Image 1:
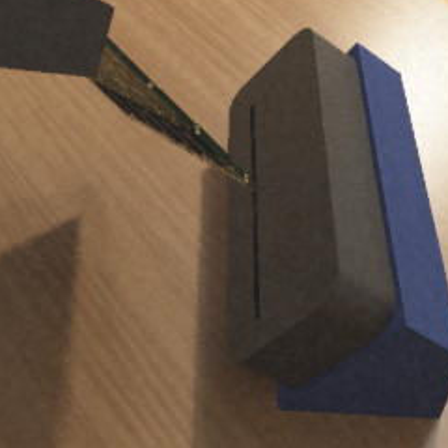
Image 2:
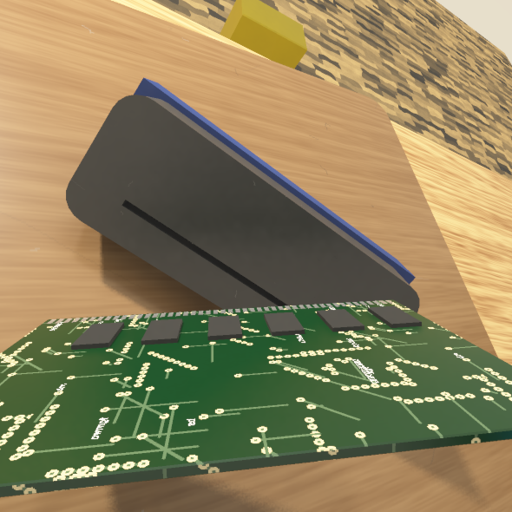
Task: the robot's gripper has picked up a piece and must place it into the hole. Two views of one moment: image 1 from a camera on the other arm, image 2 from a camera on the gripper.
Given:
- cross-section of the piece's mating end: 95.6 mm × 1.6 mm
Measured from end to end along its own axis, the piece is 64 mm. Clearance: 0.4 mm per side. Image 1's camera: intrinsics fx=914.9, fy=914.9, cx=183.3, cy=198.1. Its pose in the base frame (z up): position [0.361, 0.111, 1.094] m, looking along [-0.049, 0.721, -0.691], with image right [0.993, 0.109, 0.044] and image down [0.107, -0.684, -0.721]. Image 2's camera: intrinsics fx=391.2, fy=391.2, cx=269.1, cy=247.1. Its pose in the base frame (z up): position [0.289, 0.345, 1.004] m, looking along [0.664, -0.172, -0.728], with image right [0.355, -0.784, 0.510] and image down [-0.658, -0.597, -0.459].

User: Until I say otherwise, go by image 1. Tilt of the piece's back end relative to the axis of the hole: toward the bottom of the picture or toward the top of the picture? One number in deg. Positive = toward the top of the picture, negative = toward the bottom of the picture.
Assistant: +11

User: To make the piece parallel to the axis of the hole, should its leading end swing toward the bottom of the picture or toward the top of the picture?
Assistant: up

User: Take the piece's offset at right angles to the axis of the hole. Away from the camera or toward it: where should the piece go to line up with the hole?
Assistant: Toward it

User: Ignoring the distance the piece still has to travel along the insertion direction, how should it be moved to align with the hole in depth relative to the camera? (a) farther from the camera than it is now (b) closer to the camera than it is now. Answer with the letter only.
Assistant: b

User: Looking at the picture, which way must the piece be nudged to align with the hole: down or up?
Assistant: Down

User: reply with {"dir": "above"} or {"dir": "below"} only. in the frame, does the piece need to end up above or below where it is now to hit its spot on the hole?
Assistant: {"dir": "below"}

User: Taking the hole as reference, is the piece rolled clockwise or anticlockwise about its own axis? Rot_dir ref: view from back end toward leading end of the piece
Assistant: anticlockwise

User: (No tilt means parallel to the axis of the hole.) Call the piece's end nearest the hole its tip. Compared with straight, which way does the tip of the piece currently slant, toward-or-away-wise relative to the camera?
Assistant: Away from the camera

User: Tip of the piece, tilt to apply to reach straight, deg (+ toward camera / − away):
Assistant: 6°
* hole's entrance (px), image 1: (254,199)
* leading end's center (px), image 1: (185,148)
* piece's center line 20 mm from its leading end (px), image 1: (142,106)
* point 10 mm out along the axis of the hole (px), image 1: (229,185)
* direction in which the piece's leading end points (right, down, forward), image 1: [0.64, 0.59, 0.48]
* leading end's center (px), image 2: (230,311)
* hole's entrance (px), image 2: (246,281)
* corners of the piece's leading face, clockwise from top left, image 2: (58,318), (384,300), (384,305), (58,324)
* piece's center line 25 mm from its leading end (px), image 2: (235,343)
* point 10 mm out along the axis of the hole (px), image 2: (245,293)
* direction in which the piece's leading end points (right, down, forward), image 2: [-0.14, -0.12, 0.98]
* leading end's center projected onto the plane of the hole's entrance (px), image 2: (234,274)
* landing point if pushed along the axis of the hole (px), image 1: (254,189)

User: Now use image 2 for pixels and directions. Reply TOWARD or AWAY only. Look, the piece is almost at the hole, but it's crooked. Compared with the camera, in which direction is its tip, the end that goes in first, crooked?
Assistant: AWAY

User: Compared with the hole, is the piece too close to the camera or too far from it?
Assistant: Too close

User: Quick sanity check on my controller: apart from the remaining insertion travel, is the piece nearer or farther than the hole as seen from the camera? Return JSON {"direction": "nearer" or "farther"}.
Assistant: {"direction": "nearer"}
